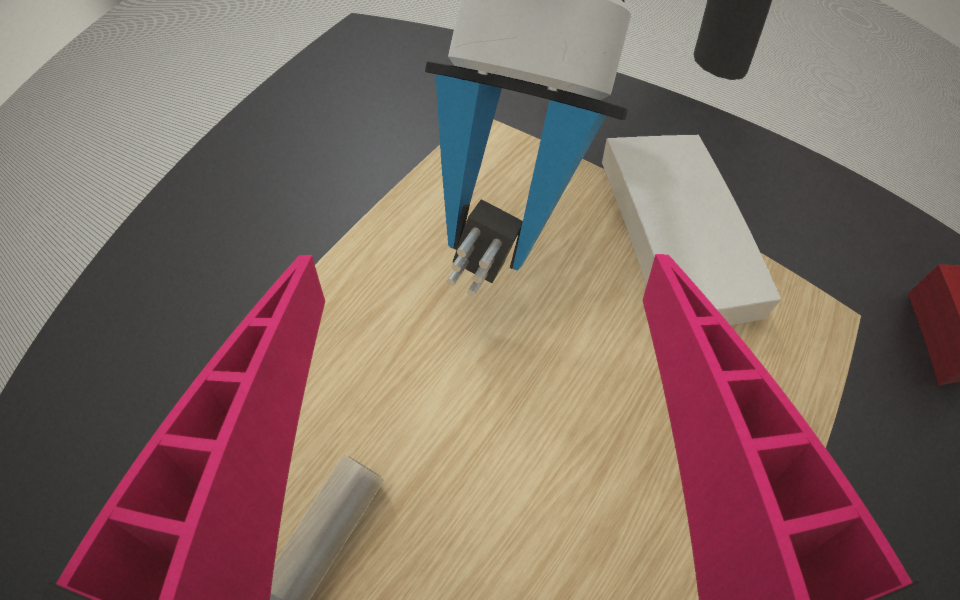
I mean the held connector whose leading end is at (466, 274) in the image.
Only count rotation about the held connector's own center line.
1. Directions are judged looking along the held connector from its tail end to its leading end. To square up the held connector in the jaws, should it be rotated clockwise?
yes
